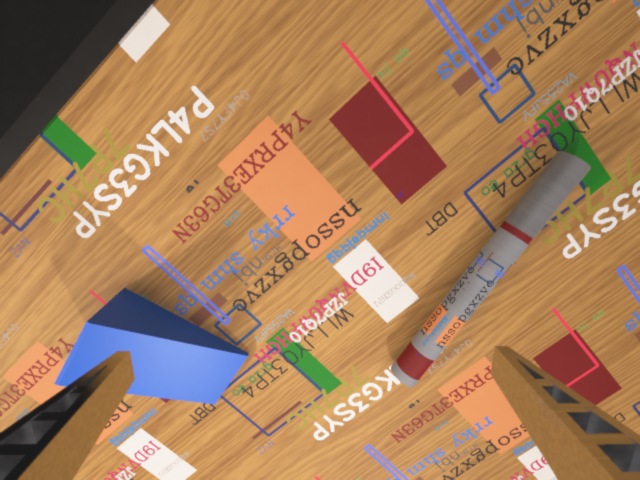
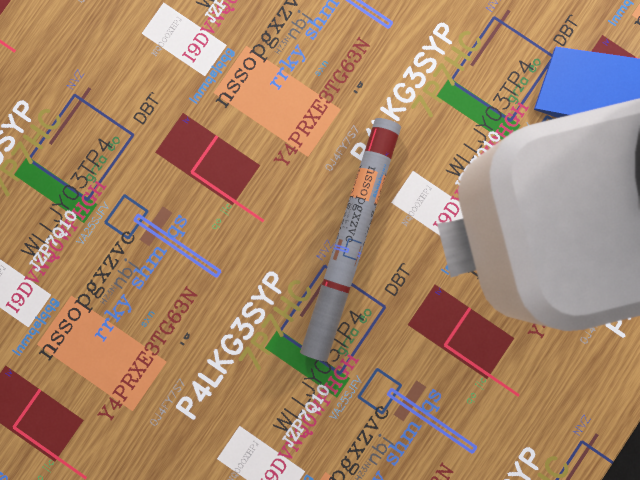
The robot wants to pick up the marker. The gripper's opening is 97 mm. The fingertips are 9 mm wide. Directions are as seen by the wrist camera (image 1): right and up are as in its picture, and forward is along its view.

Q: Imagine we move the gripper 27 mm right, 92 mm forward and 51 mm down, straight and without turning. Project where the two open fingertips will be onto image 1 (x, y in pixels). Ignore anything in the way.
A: (275, 406) and (464, 403)

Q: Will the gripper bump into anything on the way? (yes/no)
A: no
